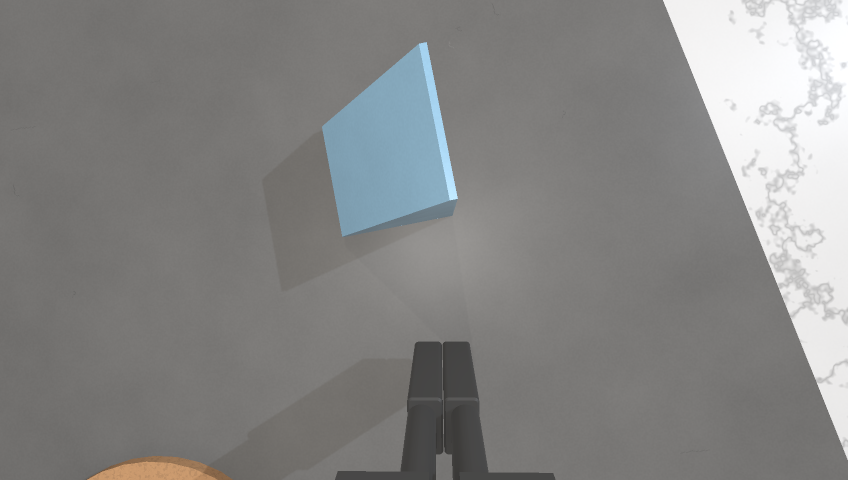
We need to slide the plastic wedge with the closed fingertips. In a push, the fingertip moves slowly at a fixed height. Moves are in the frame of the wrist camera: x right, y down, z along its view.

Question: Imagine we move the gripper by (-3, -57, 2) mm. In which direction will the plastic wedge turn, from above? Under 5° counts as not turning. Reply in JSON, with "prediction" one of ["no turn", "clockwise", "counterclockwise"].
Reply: {"prediction": "counterclockwise"}
